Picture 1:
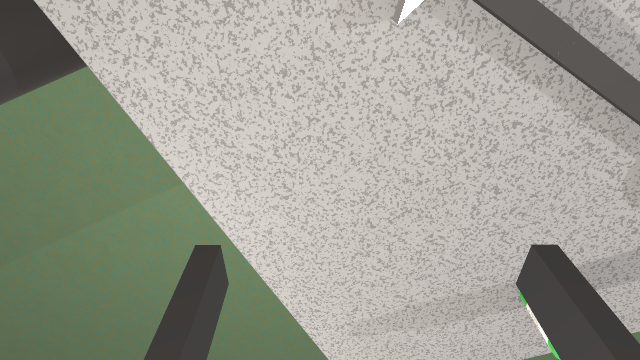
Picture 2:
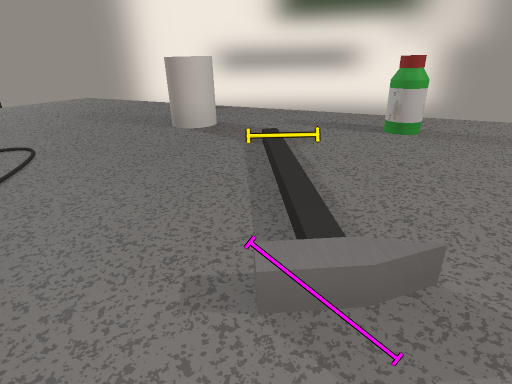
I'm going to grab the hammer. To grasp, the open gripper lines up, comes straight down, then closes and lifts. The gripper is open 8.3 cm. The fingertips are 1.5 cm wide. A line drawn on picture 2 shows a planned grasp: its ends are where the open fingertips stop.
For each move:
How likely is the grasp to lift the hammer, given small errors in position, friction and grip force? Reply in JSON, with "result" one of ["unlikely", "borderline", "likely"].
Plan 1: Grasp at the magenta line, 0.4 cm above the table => {"result": "likely"}
